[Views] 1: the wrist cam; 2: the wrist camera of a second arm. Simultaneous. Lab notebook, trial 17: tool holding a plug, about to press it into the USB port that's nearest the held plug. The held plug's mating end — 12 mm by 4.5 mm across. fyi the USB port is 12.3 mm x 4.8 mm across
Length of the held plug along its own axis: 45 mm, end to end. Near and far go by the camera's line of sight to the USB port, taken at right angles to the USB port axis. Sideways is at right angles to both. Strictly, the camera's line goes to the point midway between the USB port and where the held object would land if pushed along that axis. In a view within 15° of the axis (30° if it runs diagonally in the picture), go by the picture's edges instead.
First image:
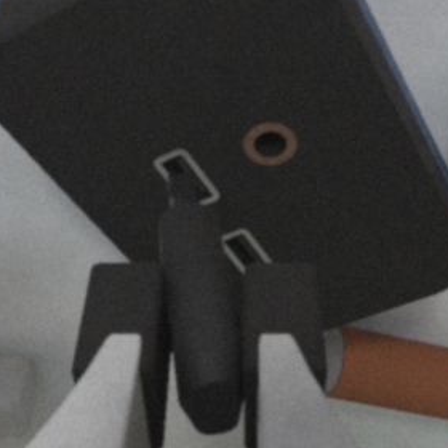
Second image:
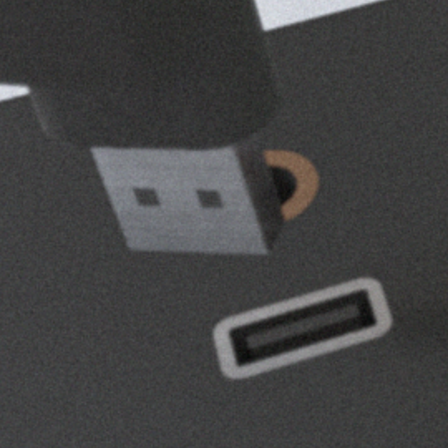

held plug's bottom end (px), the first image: [181, 199]
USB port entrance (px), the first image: [187, 179]
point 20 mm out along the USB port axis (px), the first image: [181, 255]
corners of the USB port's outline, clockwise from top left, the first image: [159, 163], [181, 153], [214, 195], [193, 204]
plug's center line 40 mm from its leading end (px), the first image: [211, 378]
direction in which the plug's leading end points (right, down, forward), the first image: [-0.16, -0.62, 0.77]
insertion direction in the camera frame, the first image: [0.00, -0.67, 0.74]
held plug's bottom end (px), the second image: [209, 237]
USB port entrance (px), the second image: [302, 327]
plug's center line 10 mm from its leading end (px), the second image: [173, 136]
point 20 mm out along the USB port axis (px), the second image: [242, 163]
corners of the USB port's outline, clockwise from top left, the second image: [227, 329], [366, 287], [378, 325], [236, 369]
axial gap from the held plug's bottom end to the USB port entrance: 11.2 mm
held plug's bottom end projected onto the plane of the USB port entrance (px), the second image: [244, 324]
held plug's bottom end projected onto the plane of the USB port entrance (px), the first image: [185, 159]
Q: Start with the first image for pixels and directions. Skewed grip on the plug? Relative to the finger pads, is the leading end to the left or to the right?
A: left
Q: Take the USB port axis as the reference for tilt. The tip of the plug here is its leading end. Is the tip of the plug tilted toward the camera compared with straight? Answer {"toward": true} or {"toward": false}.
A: {"toward": false}
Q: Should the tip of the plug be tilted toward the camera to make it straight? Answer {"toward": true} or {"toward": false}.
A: {"toward": true}
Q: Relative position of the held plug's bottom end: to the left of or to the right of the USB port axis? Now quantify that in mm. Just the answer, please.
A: left, 0.8 mm
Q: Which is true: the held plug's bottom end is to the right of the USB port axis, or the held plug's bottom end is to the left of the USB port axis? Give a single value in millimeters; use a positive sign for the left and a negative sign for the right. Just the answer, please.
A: +0.8
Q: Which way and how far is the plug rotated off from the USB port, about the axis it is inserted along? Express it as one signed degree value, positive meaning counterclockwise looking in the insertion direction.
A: -29°
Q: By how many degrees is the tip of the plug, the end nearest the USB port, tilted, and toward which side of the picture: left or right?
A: 9° to the left
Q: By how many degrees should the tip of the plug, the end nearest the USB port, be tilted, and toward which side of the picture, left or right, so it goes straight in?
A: 9° to the right
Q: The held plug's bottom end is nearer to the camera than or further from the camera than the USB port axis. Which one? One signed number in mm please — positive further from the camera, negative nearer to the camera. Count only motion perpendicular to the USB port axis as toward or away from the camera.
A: -5.1
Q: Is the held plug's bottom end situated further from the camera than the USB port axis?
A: no
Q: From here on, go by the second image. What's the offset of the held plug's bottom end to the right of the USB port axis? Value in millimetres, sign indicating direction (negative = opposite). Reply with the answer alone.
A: -4.4
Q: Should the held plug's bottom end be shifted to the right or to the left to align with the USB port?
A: right
